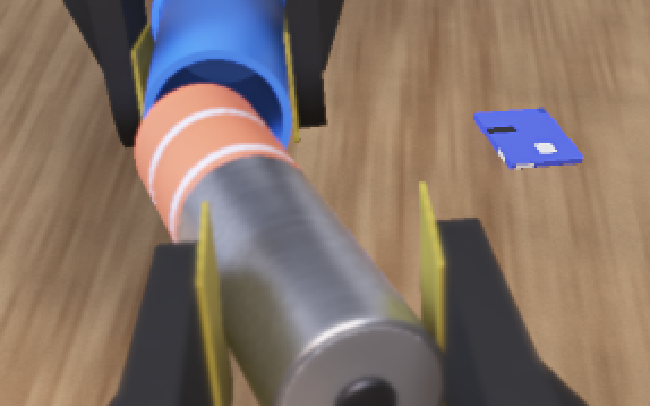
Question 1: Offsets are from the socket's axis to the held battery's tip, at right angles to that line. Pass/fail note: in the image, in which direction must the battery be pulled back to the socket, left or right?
Right
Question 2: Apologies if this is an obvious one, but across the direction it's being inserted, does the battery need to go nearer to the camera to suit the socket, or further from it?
further
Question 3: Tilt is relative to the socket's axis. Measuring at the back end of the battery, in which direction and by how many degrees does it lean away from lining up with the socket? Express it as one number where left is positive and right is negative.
-16°
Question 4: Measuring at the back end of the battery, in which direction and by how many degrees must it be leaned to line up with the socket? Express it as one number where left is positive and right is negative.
+16°
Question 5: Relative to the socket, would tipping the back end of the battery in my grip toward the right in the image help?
No
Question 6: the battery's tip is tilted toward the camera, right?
no
